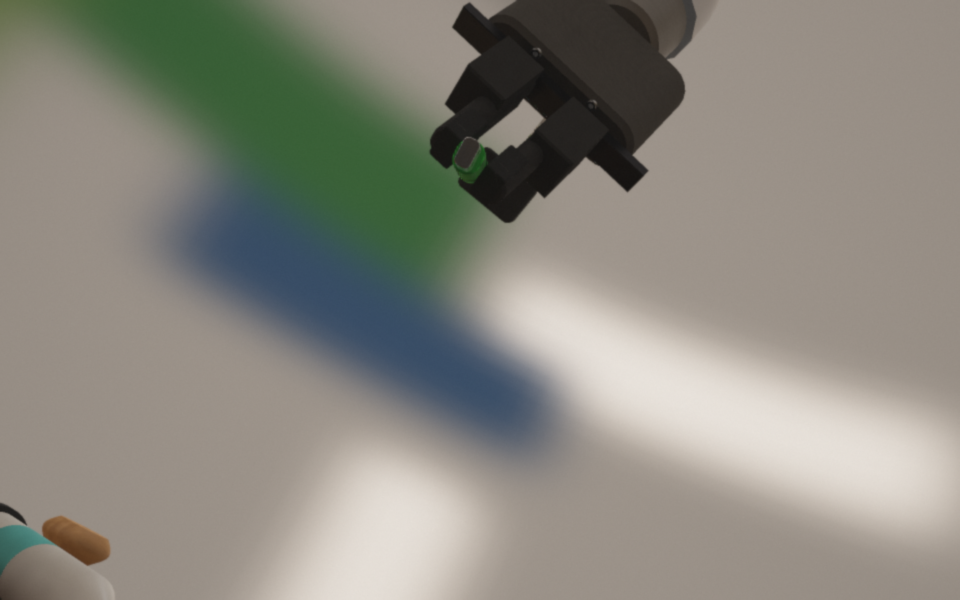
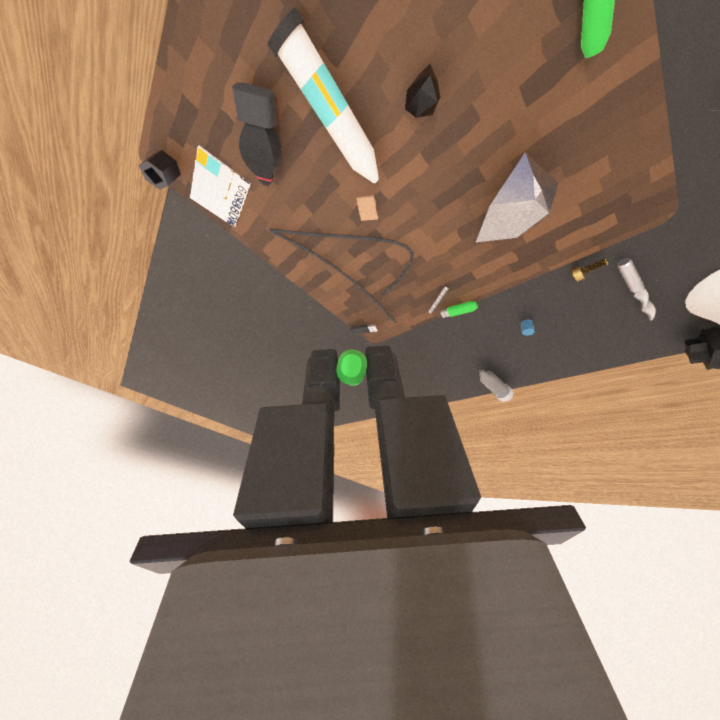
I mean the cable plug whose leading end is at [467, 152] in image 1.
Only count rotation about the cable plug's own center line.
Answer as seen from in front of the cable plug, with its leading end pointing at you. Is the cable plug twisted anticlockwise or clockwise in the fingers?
Anticlockwise
